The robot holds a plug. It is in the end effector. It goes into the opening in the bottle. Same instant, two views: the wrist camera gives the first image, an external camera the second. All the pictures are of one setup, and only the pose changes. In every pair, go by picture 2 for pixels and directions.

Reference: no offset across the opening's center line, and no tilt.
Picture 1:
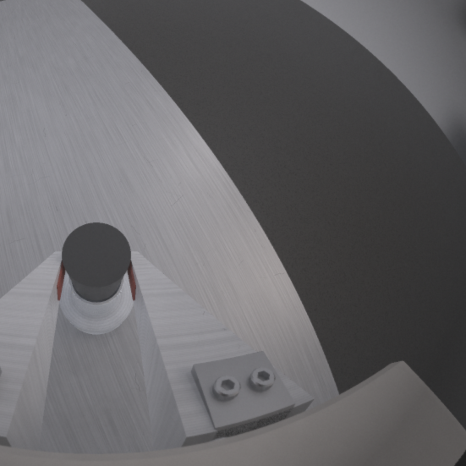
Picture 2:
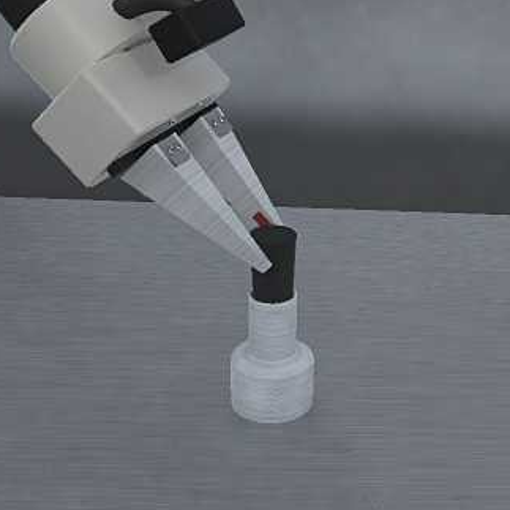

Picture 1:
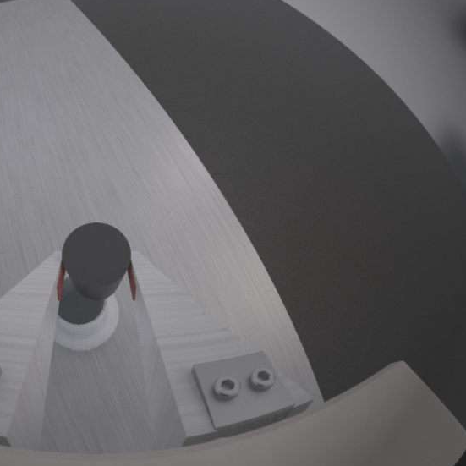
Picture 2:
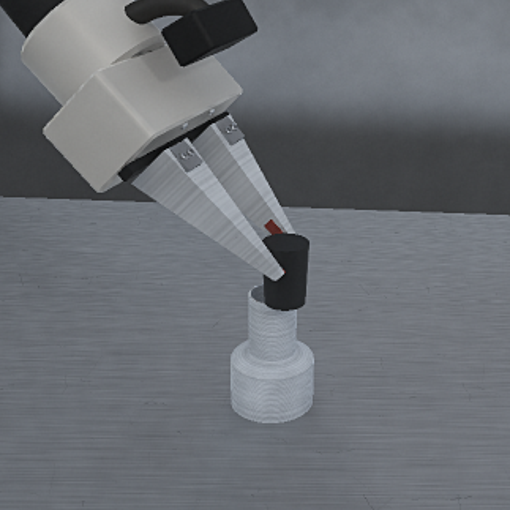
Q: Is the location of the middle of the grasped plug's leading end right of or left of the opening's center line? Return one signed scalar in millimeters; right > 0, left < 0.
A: 7.5

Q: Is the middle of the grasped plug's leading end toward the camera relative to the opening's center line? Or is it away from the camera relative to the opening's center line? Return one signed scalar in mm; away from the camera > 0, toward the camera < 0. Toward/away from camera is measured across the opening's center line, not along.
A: -13.3

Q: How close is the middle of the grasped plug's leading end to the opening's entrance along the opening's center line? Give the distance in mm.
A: 1.2 mm
